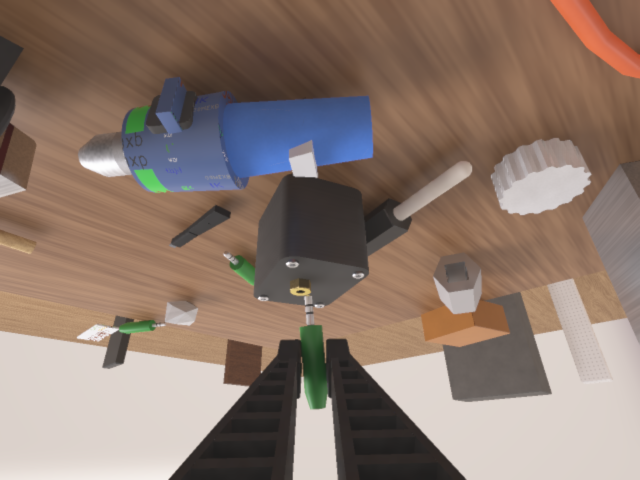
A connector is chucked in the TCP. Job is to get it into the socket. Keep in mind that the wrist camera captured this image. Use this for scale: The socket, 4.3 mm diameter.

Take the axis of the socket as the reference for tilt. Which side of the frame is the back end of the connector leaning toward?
Right
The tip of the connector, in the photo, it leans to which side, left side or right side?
left
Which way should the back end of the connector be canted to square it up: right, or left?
It should be canted left.
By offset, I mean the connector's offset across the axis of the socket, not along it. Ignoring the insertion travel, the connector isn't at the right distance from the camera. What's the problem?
It's too far from the camera.
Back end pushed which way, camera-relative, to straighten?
Toward the camera.
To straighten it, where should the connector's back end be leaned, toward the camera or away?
It should be leaned toward the camera.
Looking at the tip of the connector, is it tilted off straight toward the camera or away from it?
Toward
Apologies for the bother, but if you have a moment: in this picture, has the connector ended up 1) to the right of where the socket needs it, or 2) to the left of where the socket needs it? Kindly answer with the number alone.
1
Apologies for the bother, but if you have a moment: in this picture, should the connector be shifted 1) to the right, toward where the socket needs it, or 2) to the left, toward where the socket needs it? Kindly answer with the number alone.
2
